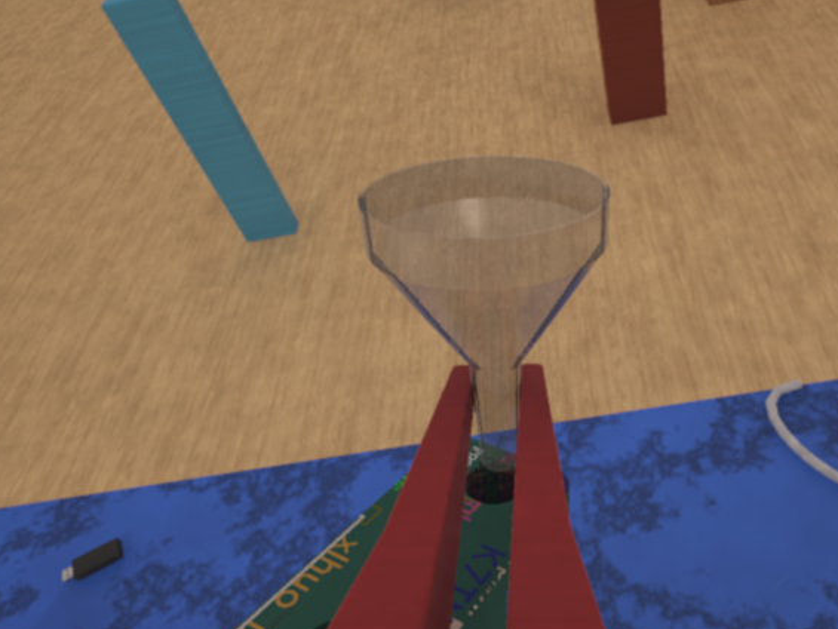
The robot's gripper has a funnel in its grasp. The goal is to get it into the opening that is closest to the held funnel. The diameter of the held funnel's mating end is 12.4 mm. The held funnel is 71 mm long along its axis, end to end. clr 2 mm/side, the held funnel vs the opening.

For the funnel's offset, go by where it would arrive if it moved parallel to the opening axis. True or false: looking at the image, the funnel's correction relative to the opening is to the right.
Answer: False
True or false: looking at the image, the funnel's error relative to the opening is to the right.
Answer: True
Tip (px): (500, 458)
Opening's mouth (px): (495, 482)
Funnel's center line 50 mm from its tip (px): (490, 281)
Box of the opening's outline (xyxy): [464, 462, 526, 504]
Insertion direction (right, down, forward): [0.01, 0.86, 0.51]
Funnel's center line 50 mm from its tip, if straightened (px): (490, 281)
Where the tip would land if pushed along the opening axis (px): (502, 481)
